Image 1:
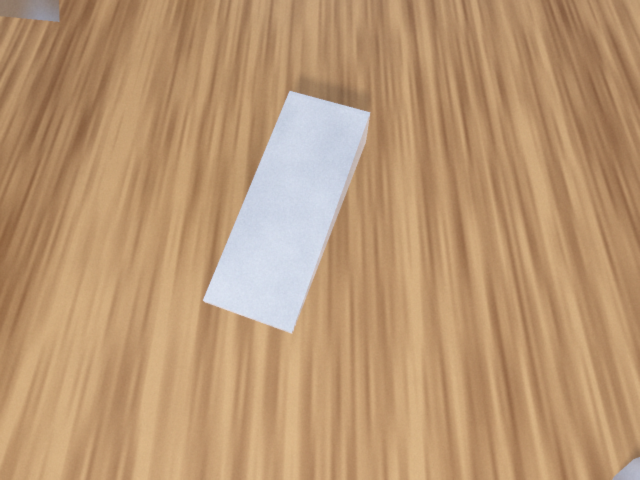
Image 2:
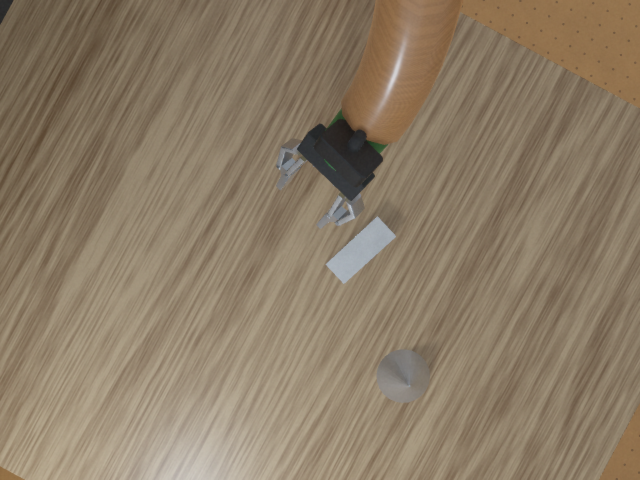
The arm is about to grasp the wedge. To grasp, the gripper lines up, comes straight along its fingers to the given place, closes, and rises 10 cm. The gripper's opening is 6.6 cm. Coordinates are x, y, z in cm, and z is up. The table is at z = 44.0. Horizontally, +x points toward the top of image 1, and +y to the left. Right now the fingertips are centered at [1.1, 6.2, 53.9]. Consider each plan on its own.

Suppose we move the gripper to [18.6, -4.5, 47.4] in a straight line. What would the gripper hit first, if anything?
Nothing

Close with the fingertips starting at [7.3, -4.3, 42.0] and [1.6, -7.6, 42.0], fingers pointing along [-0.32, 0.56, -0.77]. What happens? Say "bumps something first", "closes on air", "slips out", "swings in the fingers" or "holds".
bumps something first

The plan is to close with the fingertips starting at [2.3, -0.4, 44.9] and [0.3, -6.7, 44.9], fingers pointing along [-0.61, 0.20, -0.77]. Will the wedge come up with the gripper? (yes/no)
no

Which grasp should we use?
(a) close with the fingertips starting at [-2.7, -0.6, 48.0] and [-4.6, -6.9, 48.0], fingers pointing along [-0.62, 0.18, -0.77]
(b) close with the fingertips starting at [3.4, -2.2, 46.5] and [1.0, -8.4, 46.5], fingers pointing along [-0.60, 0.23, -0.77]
(b)

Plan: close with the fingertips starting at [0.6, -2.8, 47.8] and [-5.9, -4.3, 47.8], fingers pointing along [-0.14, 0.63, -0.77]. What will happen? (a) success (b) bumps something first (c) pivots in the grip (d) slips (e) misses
e

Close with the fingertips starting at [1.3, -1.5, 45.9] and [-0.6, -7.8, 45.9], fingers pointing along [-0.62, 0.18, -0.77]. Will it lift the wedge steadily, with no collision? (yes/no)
yes

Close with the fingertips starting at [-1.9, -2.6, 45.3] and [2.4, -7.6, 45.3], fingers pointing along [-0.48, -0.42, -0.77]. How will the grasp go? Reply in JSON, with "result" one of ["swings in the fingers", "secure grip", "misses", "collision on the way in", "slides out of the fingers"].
{"result": "collision on the way in"}

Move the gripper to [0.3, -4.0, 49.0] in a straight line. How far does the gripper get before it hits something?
All the way

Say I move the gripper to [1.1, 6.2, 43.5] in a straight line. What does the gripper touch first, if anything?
The table

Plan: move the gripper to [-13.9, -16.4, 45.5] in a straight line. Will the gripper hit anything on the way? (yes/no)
yes

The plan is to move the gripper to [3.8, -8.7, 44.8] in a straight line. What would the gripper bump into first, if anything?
The wedge
